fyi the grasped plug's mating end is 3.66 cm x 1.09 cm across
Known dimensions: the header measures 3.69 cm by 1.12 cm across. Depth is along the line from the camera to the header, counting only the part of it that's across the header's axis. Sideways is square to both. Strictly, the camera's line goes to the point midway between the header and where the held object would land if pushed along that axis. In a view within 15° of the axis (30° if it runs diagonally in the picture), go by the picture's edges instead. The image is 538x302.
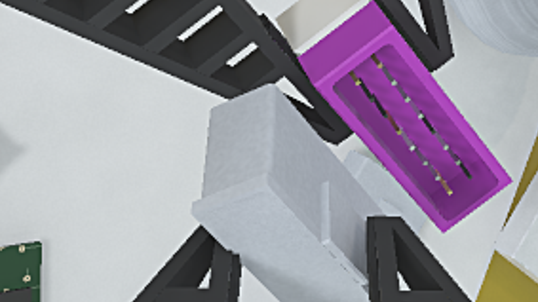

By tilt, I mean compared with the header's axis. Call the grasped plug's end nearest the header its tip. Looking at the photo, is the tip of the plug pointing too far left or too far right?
It's pointing too far right.
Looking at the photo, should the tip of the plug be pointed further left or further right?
It should be pointed further left.
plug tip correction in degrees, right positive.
-21
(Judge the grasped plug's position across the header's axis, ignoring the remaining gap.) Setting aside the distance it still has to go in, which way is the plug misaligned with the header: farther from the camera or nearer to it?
Nearer
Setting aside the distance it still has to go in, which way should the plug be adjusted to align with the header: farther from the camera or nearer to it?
Farther
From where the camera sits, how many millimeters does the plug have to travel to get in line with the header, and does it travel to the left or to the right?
17 mm, to the right
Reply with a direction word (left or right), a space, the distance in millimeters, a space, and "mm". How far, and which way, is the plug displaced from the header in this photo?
left 17 mm
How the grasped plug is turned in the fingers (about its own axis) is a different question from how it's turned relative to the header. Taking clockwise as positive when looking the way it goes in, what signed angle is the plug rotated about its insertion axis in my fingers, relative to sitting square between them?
-31°
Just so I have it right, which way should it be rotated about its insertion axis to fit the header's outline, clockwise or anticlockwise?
Anticlockwise
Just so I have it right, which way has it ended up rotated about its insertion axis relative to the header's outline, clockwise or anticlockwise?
Clockwise
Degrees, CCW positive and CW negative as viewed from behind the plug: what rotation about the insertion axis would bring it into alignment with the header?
2°
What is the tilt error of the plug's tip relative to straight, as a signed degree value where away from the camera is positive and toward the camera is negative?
-4°
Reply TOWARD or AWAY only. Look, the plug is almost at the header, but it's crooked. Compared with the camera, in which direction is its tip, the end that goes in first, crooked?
TOWARD
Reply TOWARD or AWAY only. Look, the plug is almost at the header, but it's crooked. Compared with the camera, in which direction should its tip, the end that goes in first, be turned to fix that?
AWAY
